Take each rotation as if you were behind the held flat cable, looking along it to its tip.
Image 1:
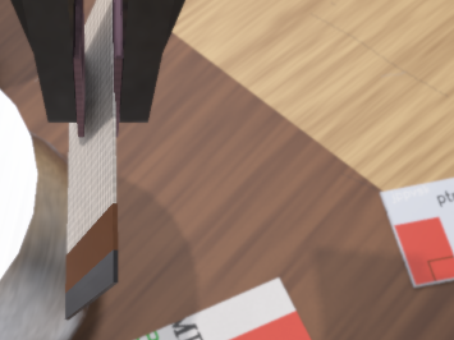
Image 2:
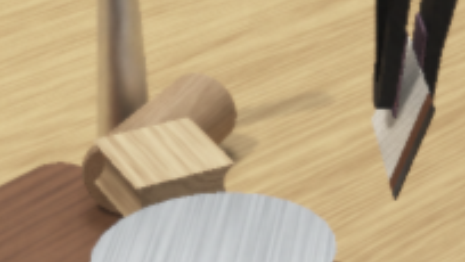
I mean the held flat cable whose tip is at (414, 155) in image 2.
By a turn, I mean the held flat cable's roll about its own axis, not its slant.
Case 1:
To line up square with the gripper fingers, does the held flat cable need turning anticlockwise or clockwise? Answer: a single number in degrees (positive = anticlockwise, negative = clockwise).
-14
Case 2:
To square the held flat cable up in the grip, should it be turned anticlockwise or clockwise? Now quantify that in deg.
Clockwise, 14 degrees
